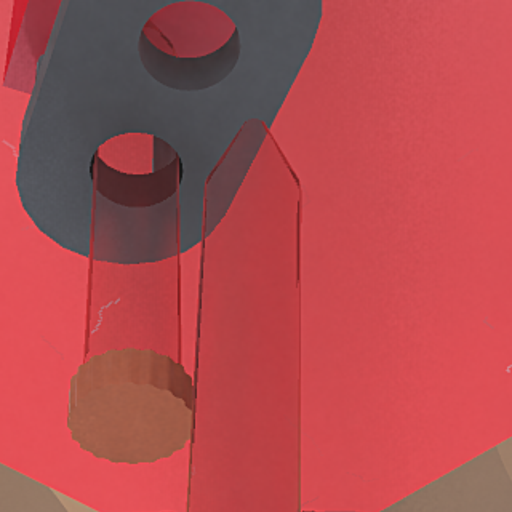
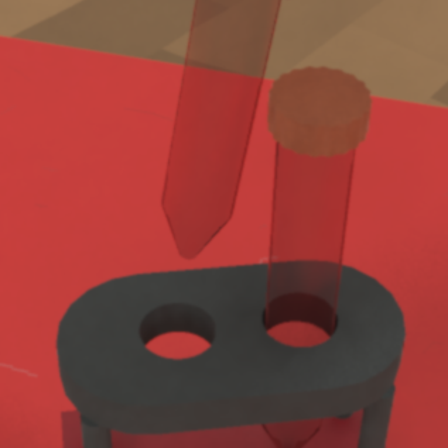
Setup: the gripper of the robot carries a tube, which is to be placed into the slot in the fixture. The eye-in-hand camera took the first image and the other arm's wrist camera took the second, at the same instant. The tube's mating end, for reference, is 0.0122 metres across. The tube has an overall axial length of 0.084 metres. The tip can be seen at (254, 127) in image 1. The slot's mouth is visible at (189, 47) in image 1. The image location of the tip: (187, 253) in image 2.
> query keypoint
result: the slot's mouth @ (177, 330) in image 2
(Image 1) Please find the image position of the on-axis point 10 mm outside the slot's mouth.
(190, 93)
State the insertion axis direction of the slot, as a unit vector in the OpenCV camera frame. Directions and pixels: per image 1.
[-0.02, -0.79, 0.62]
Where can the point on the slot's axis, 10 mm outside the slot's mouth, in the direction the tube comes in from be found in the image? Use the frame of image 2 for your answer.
(177, 288)
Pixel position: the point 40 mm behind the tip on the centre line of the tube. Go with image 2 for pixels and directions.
(226, 58)
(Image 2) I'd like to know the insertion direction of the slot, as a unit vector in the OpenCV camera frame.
[-0.03, 0.70, 0.71]
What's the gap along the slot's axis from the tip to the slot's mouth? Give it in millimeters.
8.4 mm
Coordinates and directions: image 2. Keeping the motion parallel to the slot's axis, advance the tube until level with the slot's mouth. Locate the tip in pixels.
(187, 288)
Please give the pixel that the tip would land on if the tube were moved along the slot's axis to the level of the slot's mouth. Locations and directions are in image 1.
(251, 88)
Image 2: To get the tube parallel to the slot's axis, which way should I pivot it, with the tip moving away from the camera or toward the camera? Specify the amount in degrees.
0 degrees
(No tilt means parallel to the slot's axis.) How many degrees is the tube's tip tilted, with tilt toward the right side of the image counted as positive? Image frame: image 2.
-9°
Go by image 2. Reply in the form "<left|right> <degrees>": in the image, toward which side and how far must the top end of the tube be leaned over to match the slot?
left 9
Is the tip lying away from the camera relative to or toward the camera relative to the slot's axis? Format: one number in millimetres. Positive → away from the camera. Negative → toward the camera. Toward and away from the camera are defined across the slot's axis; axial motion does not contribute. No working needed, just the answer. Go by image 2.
10.3
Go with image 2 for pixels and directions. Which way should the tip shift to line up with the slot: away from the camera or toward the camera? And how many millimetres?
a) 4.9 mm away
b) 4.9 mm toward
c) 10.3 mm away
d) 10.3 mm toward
d
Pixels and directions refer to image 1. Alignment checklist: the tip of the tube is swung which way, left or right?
right
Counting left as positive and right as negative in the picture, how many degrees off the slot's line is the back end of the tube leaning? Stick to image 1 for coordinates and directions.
4°
